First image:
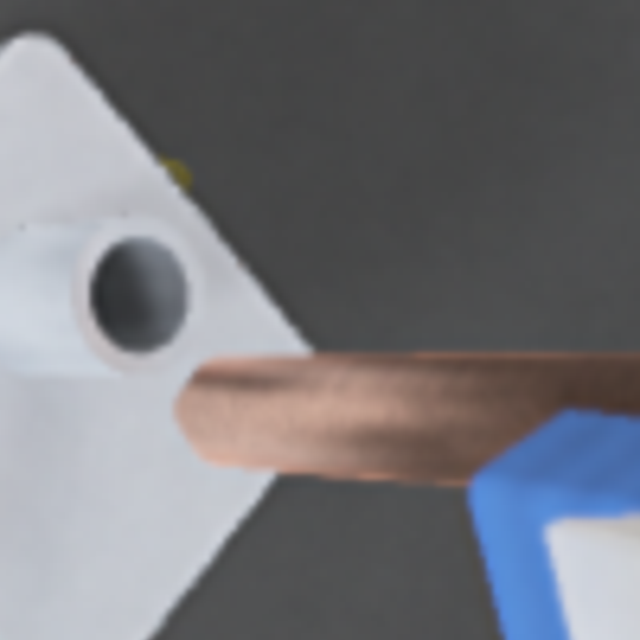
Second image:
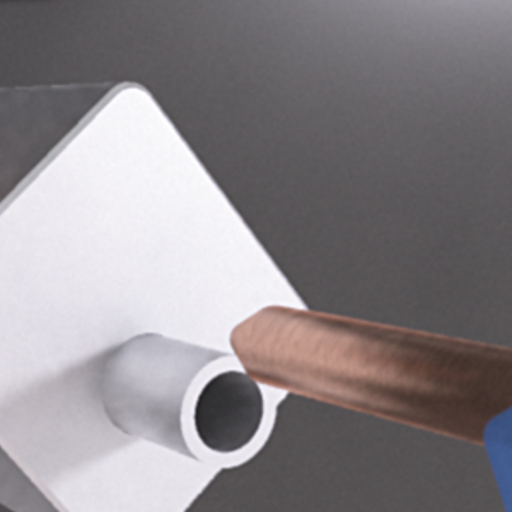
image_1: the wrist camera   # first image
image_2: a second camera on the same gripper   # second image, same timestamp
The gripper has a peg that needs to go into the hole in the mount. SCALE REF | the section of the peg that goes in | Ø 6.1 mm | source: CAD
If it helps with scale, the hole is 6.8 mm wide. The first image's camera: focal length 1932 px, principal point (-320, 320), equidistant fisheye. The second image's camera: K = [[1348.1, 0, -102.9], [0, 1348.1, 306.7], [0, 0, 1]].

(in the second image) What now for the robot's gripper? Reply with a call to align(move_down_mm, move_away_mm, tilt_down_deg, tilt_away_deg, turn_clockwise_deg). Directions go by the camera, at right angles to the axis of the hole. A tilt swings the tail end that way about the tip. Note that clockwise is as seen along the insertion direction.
align(5.9, 3.0, 0, 0, 0)
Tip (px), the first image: (190, 409)
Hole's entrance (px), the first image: (140, 295)
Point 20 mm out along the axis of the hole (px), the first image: (358, 281)
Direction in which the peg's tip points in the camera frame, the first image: [-0.32, 0.02, 0.95]
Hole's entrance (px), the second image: (229, 411)
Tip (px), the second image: (242, 337)
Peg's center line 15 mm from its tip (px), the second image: (380, 370)
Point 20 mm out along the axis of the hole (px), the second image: (410, 471)
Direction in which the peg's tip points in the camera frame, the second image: [-0.39, -0.12, 0.91]
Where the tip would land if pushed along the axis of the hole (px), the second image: (219, 332)
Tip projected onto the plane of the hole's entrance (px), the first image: (162, 408)

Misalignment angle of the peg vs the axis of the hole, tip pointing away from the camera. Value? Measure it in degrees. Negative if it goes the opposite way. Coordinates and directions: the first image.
0

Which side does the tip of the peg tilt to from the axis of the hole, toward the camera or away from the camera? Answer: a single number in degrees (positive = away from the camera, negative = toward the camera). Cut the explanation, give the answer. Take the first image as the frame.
0

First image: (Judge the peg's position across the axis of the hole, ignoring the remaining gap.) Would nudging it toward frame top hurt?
No

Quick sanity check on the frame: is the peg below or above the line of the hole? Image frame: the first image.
Below
